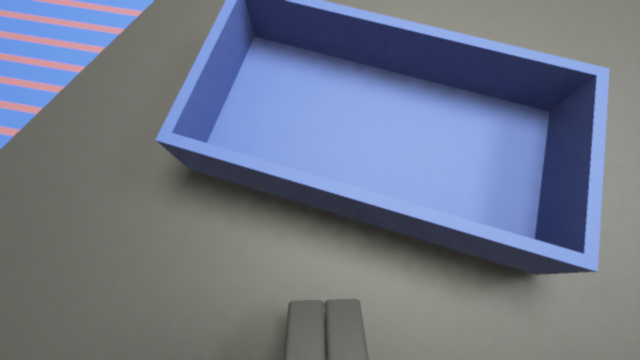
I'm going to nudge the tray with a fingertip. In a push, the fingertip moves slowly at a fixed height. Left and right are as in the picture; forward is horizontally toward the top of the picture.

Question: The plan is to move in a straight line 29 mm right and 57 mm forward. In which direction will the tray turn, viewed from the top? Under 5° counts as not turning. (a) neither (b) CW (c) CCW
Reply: c

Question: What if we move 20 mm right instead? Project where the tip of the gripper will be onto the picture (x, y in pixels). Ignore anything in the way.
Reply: (385, 314)

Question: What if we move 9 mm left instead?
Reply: (299, 314)
